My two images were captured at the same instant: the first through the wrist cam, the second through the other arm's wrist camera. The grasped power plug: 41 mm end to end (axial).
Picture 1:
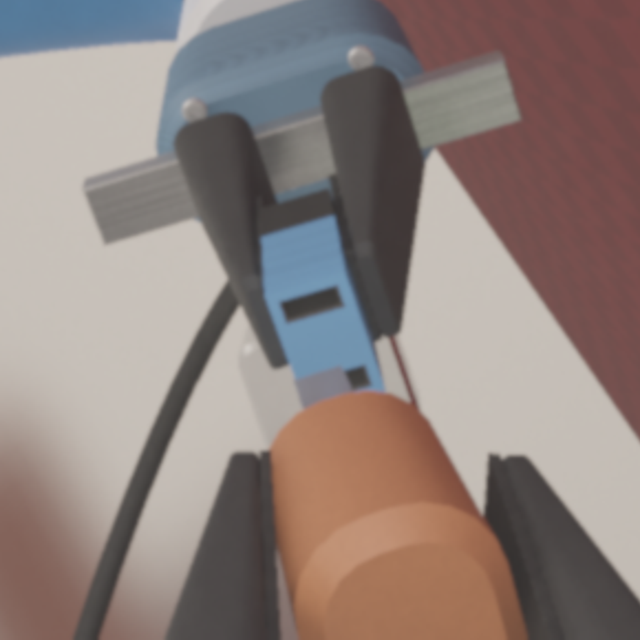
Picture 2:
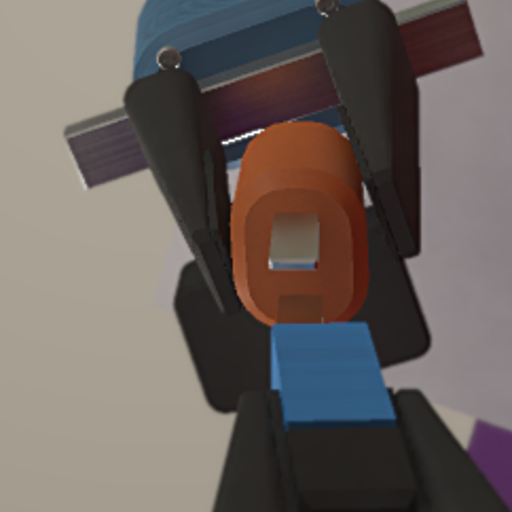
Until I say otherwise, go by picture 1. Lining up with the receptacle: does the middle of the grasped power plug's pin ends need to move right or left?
Right
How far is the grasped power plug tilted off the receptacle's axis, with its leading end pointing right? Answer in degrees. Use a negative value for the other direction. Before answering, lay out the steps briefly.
Leading end at (331, 422)
30 mm back along its center line: (391, 578)
If it were straight, that would be at (357, 618)
The difference has a component of 38.6 px right
At about 10.14 px/mm, that's 38.6 / 10.14 = 3.8 mm
Its tail end leans asin(3.8 / 30) = 7° that way, so its leading end points left
Answer: -7
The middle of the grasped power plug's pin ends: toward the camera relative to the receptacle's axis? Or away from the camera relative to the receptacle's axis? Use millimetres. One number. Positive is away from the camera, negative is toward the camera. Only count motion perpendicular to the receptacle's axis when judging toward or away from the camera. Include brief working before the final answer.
Leading end at (331, 422), receptacle at (326, 344)
Gap along the axis ≈ 11.8 mm
Pushed straight in, it lands at (324, 366)
Its miss has a component of 22.0 px away from the camera
Scale that way ≈ 6.5 px/mm
Offset = 22.0 / 6.5 = 3.4 mm
Answer: +3.4
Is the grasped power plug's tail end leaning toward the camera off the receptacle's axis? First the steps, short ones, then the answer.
If it were straight, the grasped power plug would be seen about 37° from end-on
It's seen about 30° from end-on
Its tail end leans 37 - 30 = 7° toward the camera, so its leading end points away from the camera
Answer: Yes
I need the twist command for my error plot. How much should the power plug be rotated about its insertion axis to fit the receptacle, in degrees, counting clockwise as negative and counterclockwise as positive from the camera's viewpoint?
3°
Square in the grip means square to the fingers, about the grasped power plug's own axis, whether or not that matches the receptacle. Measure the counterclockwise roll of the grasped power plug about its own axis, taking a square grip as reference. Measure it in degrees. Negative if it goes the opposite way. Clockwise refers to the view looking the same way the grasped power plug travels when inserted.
+16
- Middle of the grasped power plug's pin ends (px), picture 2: (295, 310)
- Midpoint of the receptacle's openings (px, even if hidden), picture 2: (317, 392)
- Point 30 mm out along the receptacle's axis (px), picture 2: (289, 256)
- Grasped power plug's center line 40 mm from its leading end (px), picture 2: (302, 192)
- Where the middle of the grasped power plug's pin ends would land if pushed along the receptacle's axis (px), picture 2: (307, 369)
